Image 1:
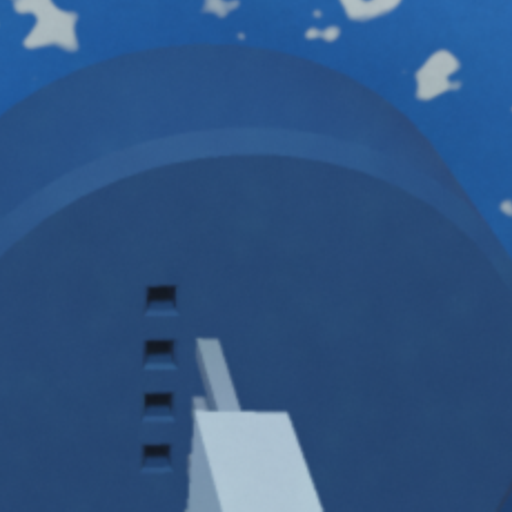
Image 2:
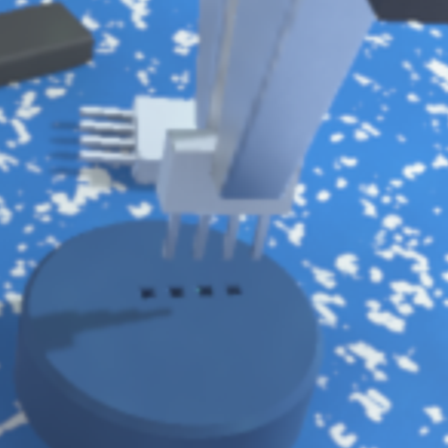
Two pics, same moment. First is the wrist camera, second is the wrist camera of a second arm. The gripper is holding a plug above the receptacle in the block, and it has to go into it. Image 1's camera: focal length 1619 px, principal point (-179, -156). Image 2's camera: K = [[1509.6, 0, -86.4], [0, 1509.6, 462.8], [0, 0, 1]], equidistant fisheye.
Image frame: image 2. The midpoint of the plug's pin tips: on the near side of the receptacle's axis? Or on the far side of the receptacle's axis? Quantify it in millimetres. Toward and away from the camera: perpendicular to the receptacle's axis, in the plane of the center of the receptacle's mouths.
Near side, 0.5 mm
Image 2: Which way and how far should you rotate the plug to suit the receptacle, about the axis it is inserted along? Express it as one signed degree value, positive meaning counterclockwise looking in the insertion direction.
+1.9°
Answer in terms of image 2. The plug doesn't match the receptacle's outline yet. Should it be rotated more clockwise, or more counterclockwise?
It should be rotated more counterclockwise.
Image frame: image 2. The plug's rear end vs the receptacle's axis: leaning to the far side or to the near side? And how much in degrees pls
Far side, 2.3°
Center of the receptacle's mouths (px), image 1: (159, 381)
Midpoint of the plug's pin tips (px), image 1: (200, 434)
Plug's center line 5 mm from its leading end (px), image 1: (212, 479)
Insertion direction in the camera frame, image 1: [0.01, -0.32, 0.95]
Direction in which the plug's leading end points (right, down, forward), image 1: [0.04, -0.30, 0.95]
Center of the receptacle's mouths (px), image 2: (190, 290)
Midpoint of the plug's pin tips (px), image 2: (211, 256)
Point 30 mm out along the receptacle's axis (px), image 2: (217, 154)
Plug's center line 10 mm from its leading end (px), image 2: (221, 209)
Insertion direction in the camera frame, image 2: [-0.02, 0.64, 0.77]
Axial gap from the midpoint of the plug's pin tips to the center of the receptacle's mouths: 9.1 mm
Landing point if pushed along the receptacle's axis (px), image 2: (203, 295)
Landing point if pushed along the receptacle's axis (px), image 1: (176, 359)
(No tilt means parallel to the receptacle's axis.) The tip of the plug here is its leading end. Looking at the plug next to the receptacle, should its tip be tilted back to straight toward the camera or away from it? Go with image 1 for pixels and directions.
Its tip should be tilted back toward the camera.
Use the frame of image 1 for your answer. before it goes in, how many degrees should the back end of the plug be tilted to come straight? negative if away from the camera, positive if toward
-1.6°
